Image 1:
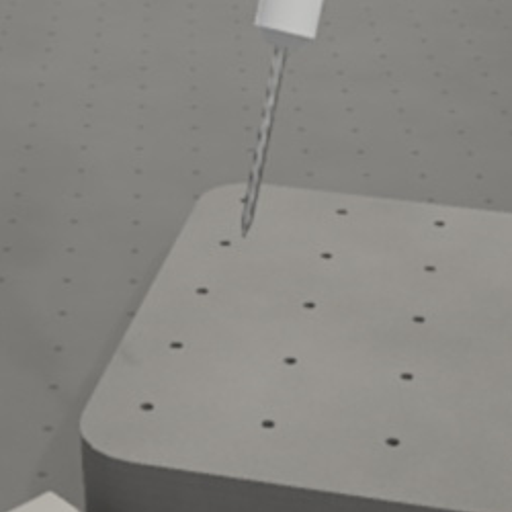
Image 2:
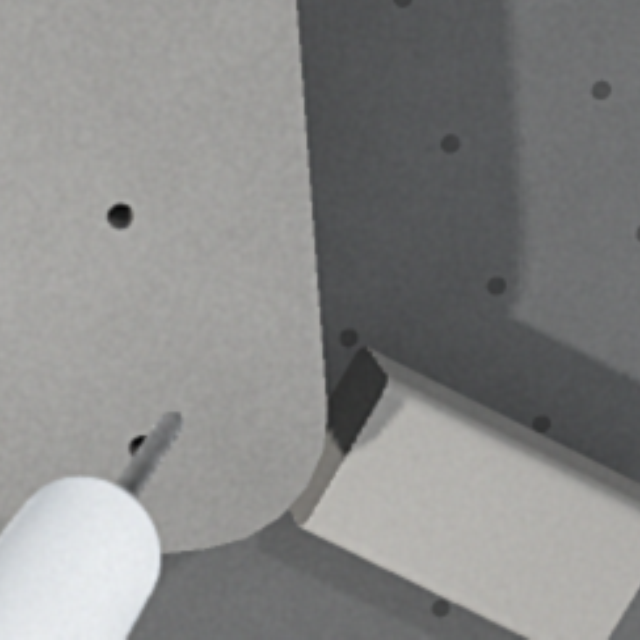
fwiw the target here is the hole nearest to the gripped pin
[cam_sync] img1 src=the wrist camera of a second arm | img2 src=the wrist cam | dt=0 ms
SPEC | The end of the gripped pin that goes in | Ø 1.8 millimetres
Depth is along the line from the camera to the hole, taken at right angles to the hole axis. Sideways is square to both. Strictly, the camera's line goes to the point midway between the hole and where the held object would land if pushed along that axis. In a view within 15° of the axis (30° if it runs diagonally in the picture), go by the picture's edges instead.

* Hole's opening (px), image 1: (268, 424)
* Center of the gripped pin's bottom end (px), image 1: (243, 238)
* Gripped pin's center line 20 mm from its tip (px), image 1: (271, 100)
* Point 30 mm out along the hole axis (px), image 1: (277, 262)
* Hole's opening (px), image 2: (121, 216)
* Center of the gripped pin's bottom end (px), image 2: (178, 413)
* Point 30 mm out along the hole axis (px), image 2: (171, 324)
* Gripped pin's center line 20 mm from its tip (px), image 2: (120, 499)
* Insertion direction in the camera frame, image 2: [-0.02, -0.18, 0.98]
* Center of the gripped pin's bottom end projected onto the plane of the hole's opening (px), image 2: (122, 278)
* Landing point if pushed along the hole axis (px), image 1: (236, 418)
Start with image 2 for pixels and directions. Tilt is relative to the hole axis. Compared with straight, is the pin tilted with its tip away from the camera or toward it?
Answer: It's tilted with its tip away from the camera.
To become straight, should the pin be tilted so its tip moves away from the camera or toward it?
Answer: It should be tilted so its tip moves toward the camera.
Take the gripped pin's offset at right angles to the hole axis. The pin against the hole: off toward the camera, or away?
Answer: away
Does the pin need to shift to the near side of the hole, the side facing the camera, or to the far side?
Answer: near
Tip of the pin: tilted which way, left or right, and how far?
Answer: 16° to the right
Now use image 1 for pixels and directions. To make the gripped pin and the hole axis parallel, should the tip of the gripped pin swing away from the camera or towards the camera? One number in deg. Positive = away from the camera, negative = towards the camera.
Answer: +18
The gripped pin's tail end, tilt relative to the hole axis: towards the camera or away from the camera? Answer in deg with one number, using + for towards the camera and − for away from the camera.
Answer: -18
